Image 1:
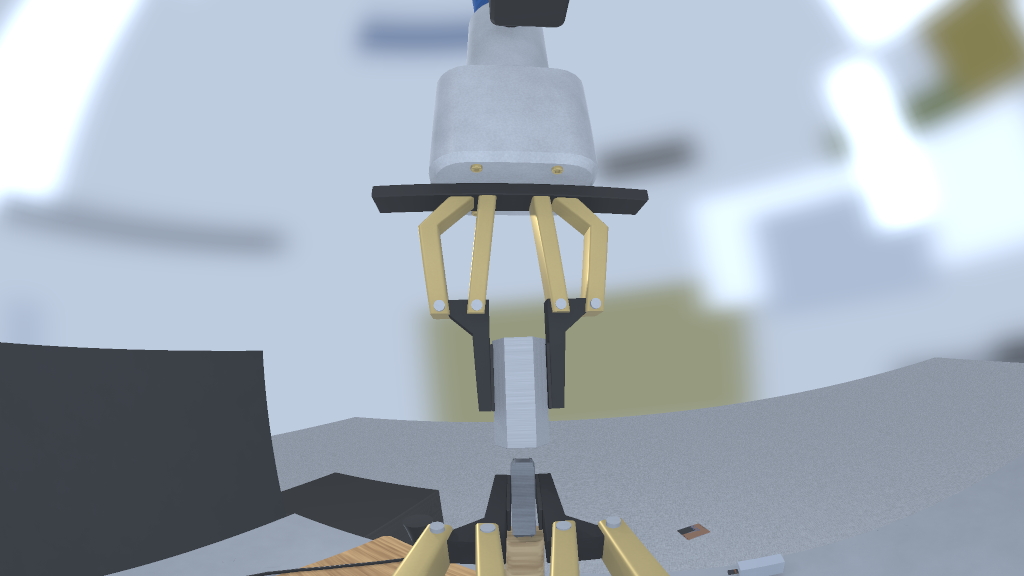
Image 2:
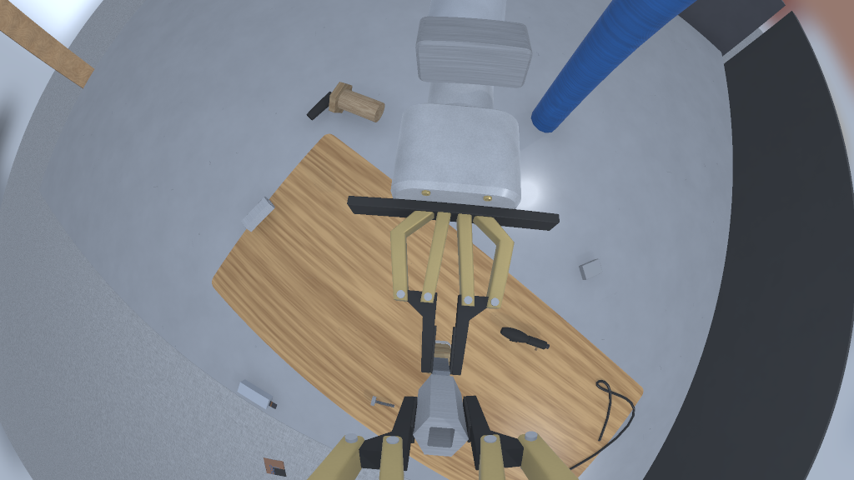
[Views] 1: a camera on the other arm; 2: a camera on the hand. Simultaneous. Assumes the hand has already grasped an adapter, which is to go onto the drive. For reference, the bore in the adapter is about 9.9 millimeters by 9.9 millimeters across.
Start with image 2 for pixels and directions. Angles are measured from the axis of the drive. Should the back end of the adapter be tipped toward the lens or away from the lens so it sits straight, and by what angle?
Toward the lens, 6°
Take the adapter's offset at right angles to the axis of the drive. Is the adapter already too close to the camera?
No
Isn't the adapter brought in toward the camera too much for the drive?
No
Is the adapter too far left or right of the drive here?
left
